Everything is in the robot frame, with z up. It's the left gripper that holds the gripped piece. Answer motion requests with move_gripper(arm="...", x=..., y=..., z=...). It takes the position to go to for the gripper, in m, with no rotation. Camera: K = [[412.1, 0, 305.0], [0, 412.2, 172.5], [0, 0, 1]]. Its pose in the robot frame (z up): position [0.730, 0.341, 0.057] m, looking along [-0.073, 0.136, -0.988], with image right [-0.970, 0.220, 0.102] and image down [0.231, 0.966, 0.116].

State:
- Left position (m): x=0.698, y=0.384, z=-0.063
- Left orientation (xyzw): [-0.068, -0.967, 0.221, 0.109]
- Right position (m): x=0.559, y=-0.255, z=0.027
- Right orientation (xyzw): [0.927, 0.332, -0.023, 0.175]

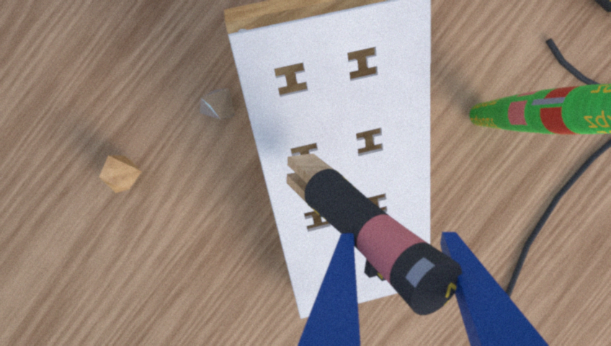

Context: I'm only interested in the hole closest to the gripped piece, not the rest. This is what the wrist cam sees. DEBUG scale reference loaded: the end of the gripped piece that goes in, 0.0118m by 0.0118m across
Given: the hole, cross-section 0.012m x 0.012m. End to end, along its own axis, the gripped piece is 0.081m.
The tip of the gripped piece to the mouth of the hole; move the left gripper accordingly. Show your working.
Now at x=0.698, y=0.384, z=-0.063
Move by x=-0.005, y=-0.002, z=-0.014
x: 0.698 - 0.005 = 0.693
y: 0.384 - 0.002 = 0.382
z: -0.063 - 0.014 = -0.077
Answer: move_gripper(arm="left", x=0.693, y=0.382, z=-0.077)
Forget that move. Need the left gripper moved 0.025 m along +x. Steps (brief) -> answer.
Now at x=0.698, y=0.384, z=-0.063
Move by x=0.025, y=0.000, z=0.000
x: 0.698 + 0.025 = 0.723
y: 0.384 + 0.000 = 0.384
z: -0.063 + 0.000 = -0.063
Answer: move_gripper(arm="left", x=0.723, y=0.384, z=-0.063)
